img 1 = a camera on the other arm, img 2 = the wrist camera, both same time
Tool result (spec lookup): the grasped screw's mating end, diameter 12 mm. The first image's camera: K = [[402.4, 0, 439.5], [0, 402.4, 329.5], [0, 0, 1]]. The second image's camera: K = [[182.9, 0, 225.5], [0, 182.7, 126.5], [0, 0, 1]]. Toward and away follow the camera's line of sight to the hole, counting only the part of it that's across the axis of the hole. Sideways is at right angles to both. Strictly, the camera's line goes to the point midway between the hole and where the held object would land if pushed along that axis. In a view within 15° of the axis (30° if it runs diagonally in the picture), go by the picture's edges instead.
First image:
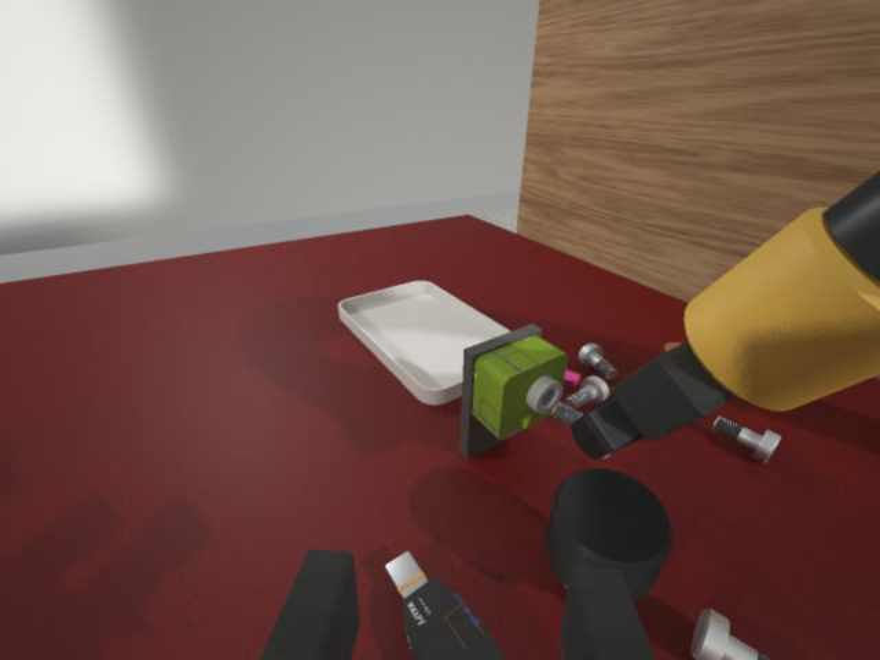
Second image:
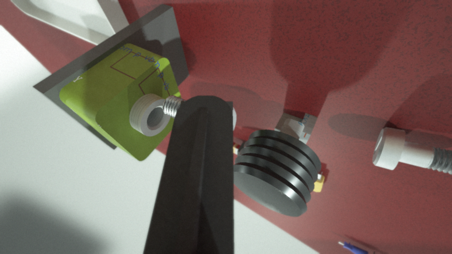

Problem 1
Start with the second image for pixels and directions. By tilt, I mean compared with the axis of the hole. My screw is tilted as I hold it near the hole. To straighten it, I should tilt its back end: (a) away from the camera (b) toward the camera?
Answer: a

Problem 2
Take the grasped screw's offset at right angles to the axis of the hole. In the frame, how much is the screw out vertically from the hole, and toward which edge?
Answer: 10.0 mm, toward the top edge

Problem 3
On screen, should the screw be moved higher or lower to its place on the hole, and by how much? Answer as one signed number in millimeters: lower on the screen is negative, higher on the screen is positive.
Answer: -10.0 mm

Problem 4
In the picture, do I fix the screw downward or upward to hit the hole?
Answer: Fix it downward in the picture.
